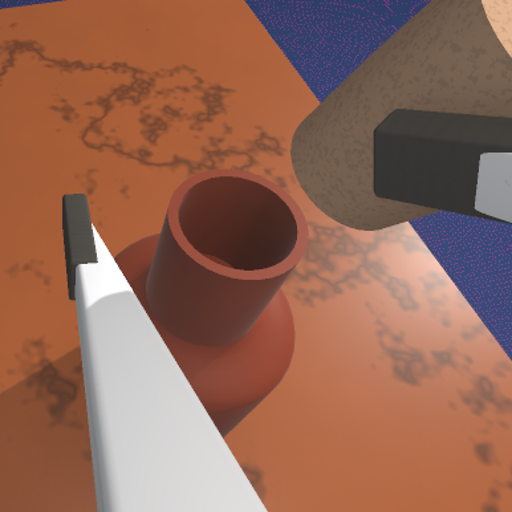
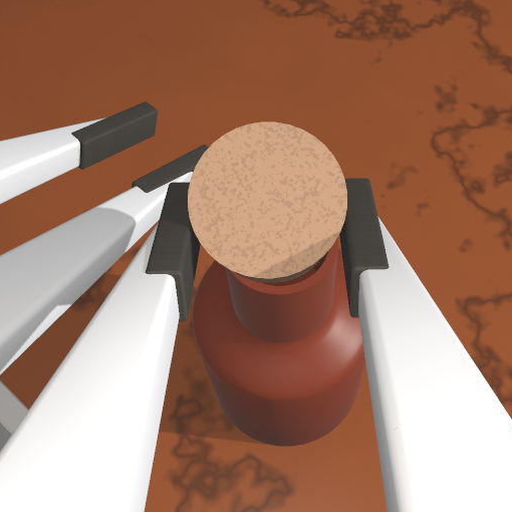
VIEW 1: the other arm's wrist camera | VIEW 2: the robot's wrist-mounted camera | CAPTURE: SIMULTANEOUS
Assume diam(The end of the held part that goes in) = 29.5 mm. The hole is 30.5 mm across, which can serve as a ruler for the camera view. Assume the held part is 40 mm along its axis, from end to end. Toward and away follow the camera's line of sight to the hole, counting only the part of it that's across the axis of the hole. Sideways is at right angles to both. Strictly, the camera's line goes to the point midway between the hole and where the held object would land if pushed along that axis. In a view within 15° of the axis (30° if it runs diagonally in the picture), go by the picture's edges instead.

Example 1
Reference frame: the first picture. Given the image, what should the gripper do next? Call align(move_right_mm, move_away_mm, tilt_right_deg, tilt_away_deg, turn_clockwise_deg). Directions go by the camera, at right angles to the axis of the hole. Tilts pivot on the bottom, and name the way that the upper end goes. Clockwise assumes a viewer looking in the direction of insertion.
align(-15.2, 4.3, -19, 4, 0)
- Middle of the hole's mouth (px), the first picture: (236, 220)
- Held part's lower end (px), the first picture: (350, 168)
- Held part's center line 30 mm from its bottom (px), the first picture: (504, 77)
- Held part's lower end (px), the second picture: (272, 231)
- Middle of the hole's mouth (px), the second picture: (279, 240)
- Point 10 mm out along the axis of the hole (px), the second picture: (279, 224)
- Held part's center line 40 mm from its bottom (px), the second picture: (267, 198)
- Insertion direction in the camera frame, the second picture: [0.02, 0.50, 0.86]
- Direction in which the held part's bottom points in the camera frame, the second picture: [0.01, 0.18, 0.98]
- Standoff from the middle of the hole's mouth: 35 mm
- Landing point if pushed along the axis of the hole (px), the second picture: (276, 287)
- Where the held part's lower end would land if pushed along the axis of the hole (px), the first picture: (287, 260)
